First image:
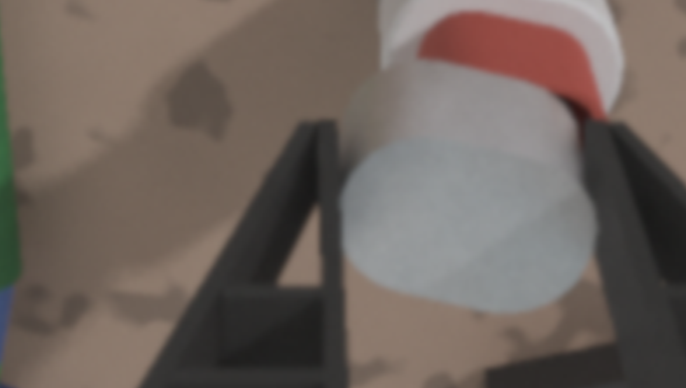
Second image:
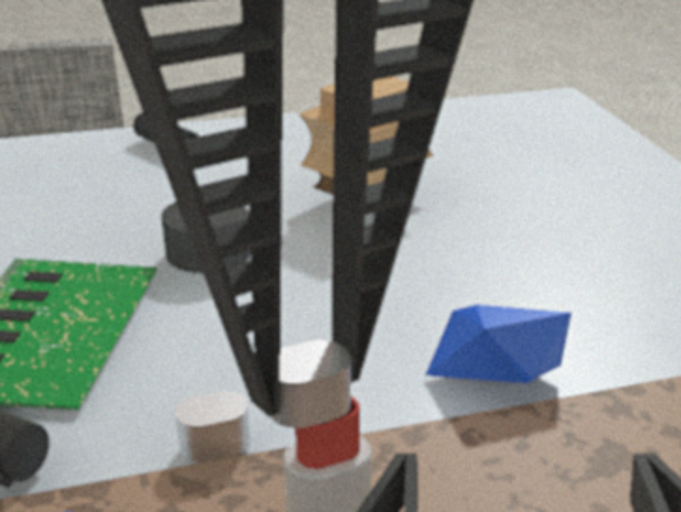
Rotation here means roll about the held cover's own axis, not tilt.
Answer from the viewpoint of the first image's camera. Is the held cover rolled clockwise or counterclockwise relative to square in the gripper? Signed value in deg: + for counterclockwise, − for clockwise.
-14
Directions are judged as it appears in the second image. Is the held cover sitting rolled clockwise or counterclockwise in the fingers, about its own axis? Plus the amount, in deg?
14° clockwise
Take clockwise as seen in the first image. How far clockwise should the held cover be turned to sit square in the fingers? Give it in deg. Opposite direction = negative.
-14
